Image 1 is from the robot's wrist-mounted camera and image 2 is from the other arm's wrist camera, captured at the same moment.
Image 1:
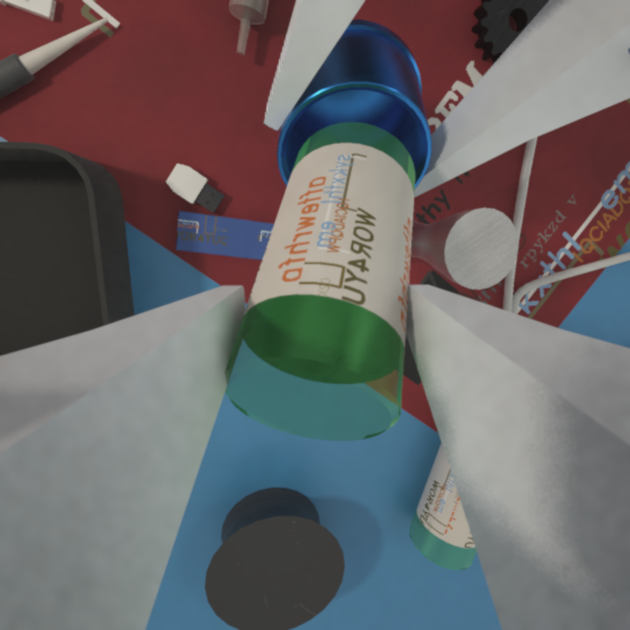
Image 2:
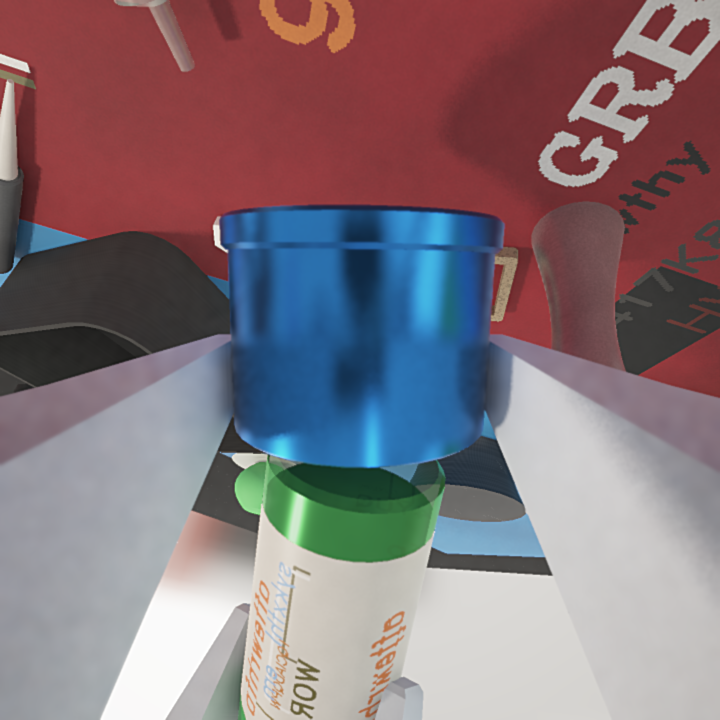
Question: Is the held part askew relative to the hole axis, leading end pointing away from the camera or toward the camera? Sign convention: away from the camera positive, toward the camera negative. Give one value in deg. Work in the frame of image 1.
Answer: +1
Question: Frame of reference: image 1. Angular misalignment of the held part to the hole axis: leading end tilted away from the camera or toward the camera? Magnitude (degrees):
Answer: 1° away
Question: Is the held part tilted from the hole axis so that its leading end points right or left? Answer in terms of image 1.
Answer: right
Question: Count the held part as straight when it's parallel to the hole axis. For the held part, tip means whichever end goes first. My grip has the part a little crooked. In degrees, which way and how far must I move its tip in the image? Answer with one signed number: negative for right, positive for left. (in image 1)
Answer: 9°
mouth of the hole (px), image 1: [353, 160]
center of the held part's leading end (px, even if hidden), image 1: [354, 176]
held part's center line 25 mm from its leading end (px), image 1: [345, 220]
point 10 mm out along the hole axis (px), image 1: [354, 176]
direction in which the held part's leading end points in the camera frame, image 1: [0.17, -0.80, 0.57]
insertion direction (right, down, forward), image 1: [0.01, -0.82, 0.57]
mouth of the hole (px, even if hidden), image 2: [359, 417]
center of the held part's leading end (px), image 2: [358, 453]
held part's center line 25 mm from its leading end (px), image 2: [344, 536]
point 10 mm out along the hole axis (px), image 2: [358, 454]
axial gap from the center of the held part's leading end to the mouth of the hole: 10 mm
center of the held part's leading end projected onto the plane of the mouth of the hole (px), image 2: [358, 417]
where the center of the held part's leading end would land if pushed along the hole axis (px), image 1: [353, 160]
